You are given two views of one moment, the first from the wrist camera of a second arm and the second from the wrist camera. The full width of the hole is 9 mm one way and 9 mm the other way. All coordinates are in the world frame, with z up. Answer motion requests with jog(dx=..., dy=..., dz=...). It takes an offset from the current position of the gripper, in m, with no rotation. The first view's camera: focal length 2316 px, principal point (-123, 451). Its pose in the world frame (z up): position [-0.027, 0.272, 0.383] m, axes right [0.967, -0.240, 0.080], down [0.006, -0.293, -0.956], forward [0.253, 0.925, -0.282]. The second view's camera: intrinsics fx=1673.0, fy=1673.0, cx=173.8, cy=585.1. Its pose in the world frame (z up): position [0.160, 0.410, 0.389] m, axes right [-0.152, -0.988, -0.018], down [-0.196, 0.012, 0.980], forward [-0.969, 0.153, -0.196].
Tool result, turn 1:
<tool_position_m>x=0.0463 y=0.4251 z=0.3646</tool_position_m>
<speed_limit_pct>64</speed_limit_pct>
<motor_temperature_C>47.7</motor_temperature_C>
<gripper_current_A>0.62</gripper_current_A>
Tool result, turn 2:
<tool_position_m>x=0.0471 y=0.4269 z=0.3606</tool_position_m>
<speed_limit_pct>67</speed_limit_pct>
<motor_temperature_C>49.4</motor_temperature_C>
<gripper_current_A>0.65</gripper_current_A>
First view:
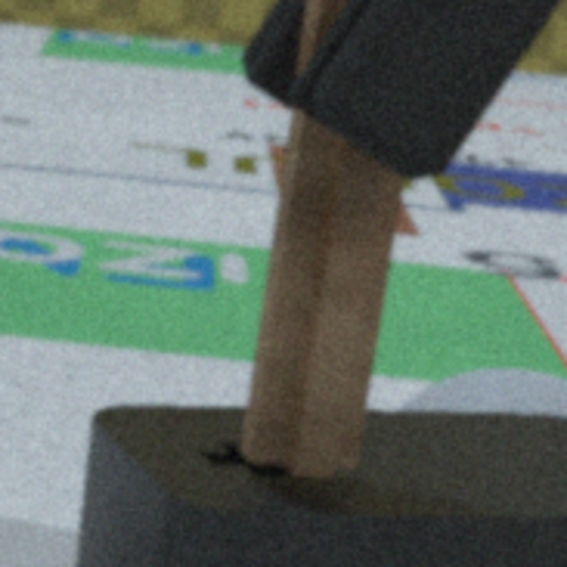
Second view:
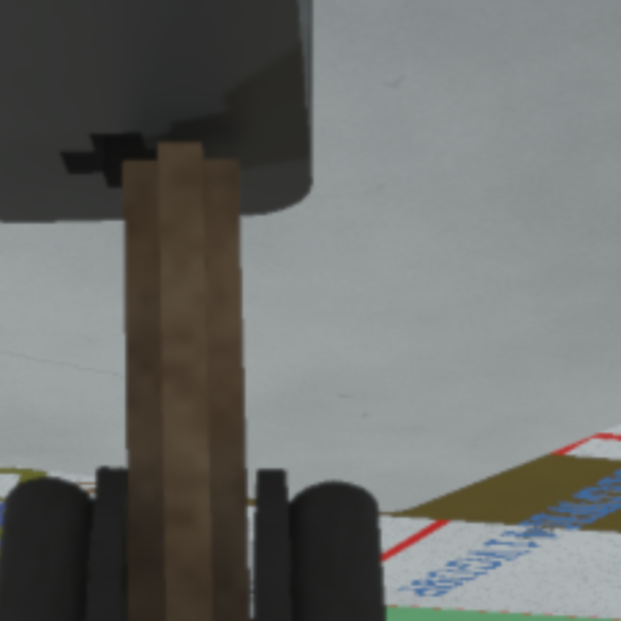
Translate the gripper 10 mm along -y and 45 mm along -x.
jog(dx=-0.0450, dy=-0.0100, dz=0.0000)
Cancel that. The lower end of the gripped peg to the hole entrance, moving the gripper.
jog(dx=-0.0011, dy=0.0044, dz=-0.0014)
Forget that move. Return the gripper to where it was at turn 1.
jog(dx=-0.0008, dy=-0.0018, dz=0.0040)
